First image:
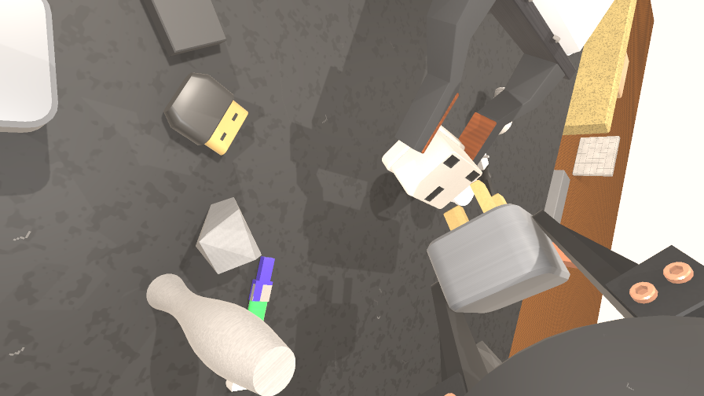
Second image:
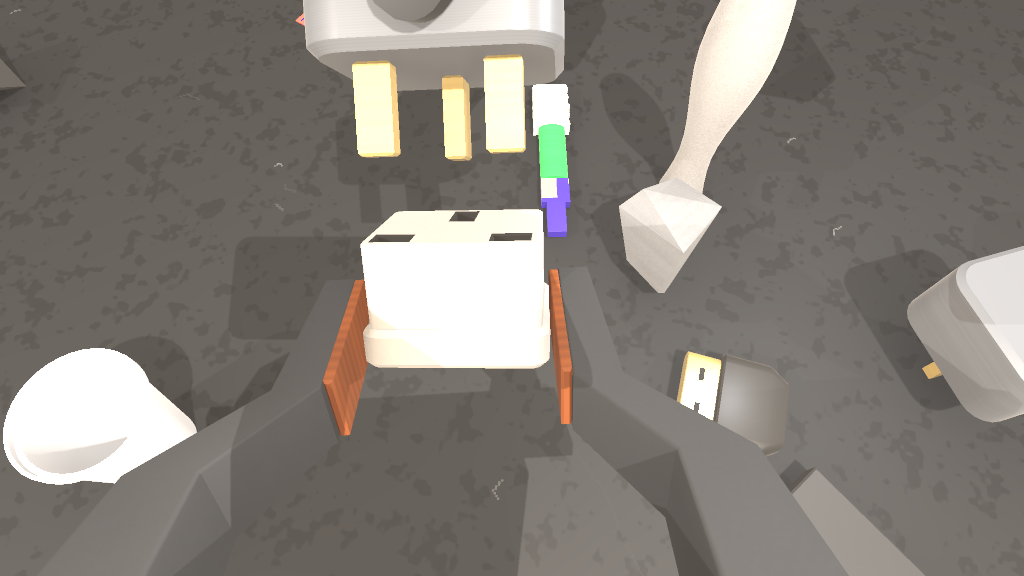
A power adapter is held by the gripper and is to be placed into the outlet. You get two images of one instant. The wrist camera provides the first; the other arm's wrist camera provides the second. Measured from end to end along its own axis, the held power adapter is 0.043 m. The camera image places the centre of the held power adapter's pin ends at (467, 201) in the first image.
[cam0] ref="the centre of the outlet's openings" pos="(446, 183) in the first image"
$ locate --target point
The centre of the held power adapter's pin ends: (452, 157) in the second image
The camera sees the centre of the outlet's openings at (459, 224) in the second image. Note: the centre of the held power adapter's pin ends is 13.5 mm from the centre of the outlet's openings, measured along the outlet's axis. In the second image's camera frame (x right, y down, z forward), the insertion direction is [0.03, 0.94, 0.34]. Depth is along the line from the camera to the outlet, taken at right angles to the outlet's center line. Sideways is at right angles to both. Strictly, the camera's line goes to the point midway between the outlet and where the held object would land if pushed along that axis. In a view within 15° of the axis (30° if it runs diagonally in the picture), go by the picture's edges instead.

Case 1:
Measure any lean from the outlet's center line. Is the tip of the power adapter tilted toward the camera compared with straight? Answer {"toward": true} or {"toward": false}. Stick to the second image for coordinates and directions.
{"toward": true}
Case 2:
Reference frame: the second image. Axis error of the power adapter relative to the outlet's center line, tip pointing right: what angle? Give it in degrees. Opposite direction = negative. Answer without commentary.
-1
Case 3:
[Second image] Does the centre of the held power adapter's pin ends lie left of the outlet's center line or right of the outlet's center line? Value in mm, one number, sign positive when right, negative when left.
0
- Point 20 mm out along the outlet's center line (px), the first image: (471, 216)
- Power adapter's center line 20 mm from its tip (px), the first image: (487, 242)
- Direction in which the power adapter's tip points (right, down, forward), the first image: [-0.26, -0.83, 0.49]
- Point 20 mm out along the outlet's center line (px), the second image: (452, 120)
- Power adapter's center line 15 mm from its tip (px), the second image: (448, 74)
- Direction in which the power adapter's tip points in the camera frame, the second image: [0.03, 0.99, 0.15]
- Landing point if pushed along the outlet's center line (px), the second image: (456, 228)
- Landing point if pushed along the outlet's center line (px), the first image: (450, 179)
